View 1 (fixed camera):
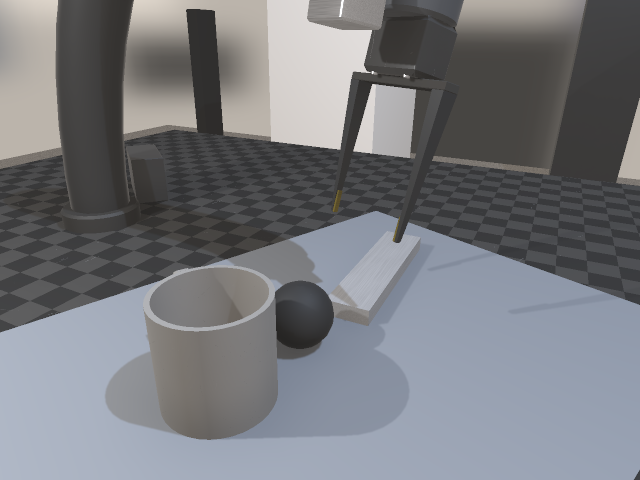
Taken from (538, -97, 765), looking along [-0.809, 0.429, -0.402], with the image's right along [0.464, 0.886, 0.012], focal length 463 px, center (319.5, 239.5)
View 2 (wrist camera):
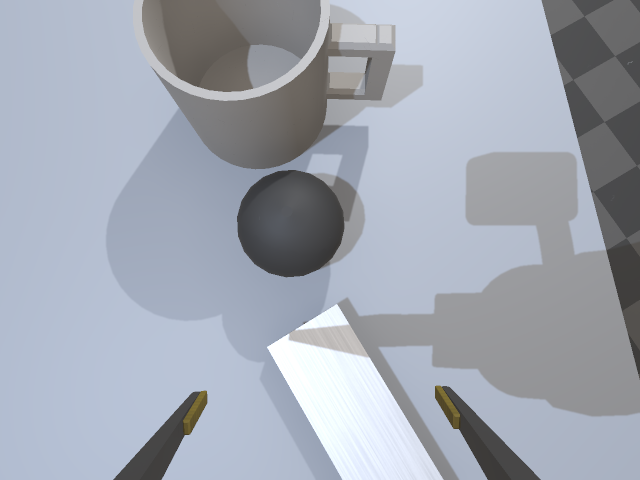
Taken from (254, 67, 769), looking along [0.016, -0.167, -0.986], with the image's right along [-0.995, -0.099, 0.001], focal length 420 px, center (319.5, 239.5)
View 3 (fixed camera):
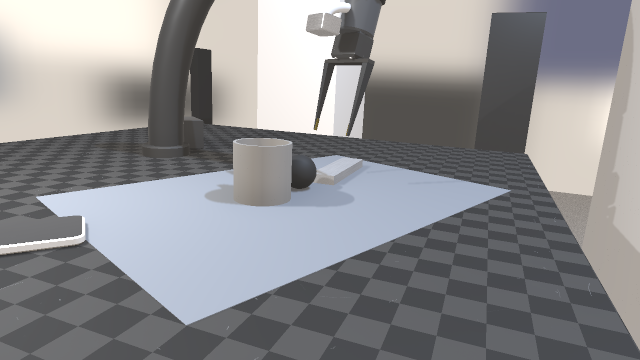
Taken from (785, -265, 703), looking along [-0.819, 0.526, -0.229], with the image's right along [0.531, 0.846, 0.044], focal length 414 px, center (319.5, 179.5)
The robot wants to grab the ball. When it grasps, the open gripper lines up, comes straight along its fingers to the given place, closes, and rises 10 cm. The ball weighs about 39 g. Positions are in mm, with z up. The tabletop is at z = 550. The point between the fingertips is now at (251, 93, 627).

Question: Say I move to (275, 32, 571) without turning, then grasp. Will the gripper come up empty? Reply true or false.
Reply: false
